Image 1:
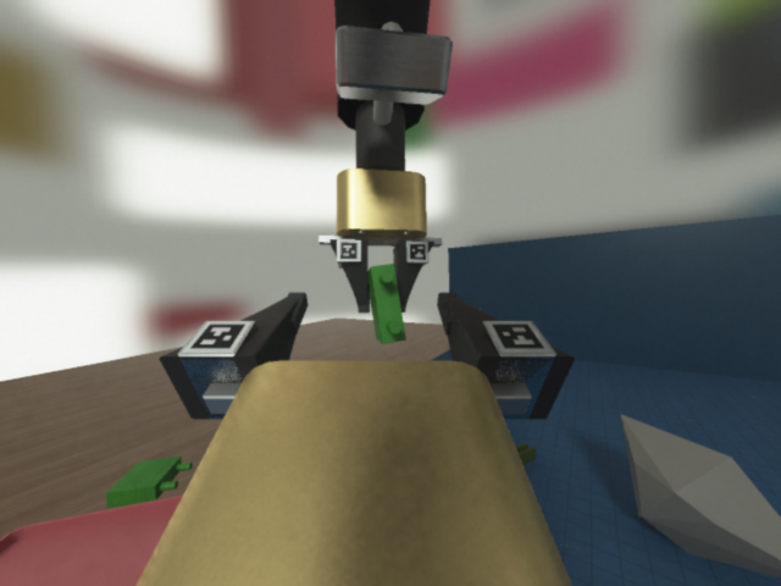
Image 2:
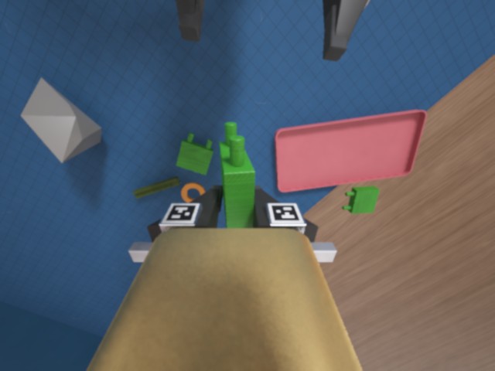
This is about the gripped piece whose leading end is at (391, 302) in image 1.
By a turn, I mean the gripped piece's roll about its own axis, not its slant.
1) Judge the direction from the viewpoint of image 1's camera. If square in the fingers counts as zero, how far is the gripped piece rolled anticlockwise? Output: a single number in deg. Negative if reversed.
9

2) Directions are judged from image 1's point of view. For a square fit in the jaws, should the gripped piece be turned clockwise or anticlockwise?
Clockwise

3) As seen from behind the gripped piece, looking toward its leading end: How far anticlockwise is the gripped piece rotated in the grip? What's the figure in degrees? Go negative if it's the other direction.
-9
